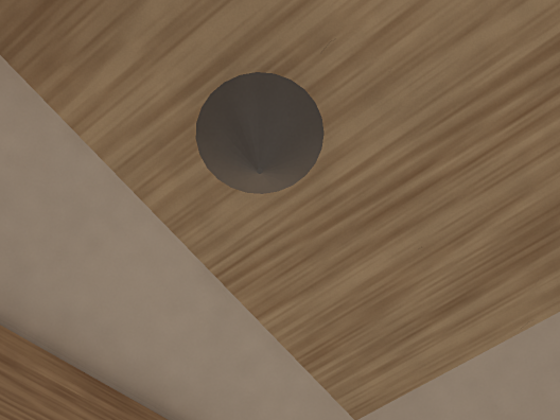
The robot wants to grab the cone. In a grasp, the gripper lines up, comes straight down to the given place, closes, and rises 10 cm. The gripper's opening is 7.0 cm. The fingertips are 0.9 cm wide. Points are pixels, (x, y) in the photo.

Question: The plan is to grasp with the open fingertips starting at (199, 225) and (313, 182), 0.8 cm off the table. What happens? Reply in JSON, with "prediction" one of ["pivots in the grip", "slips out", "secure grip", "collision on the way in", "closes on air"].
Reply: {"prediction": "closes on air"}
